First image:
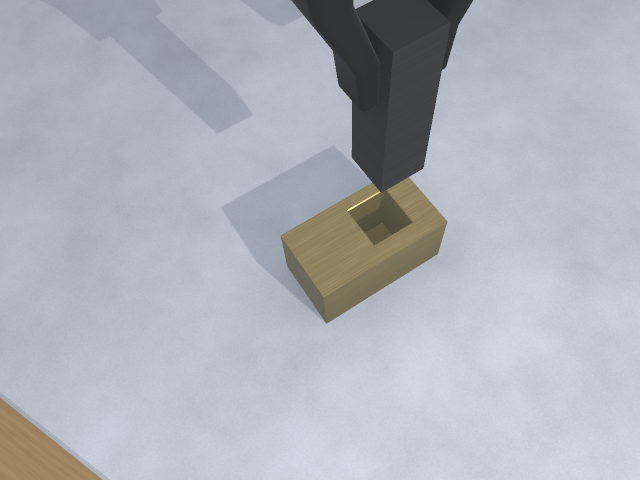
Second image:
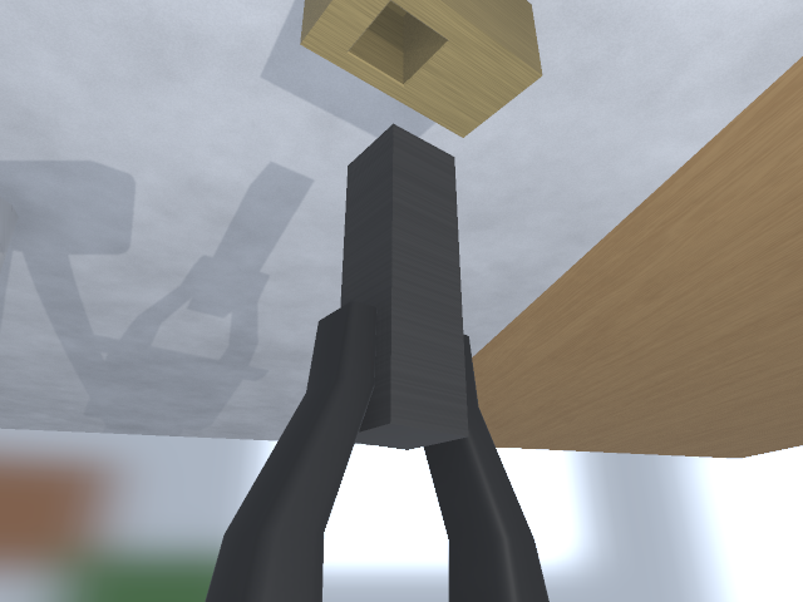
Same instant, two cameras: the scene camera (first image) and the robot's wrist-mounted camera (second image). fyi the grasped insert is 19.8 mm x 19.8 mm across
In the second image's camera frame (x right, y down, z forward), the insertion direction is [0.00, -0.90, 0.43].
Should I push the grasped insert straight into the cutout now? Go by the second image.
Not yet. Move the grasped insert 0.7 mm to the left and 1.1 mm further from the camera. Then slide it straight in.
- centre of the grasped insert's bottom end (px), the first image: (387, 162)
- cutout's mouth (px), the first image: (380, 216)
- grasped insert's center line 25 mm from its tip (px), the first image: (391, 121)
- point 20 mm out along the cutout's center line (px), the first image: (382, 192)
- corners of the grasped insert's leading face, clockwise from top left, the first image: (351, 157), (393, 134), (423, 168), (381, 193)
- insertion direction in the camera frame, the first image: [0.04, 0.46, 0.89]
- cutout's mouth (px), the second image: (397, 47)
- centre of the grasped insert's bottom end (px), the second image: (400, 161)
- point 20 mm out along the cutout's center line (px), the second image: (397, 98)
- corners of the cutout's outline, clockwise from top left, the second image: (390, 2), (447, 41), (403, 85), (348, 52)
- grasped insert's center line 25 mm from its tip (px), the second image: (400, 244)
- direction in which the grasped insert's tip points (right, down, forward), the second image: [0.00, -0.90, 0.43]
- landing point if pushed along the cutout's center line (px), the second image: (400, 44)
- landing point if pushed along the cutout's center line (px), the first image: (381, 218)
